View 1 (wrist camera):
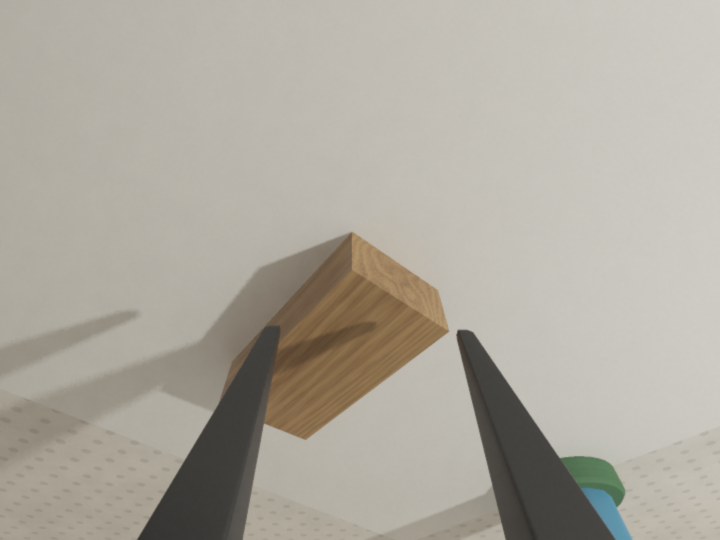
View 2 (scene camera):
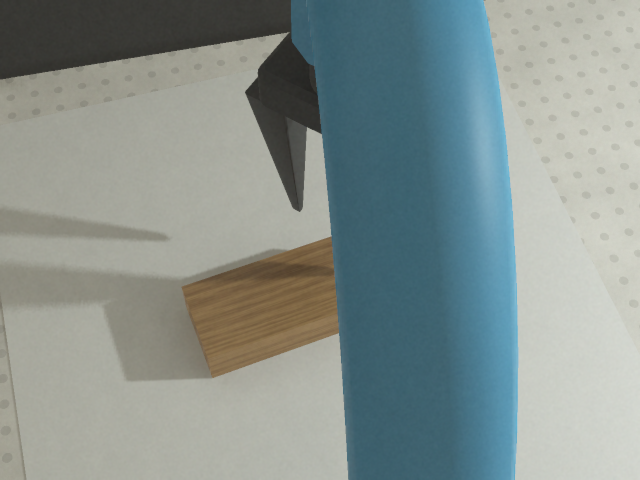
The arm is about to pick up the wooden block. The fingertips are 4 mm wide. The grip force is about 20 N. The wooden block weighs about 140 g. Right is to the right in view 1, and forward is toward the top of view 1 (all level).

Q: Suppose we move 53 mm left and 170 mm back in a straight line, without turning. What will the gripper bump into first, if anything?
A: Nothing
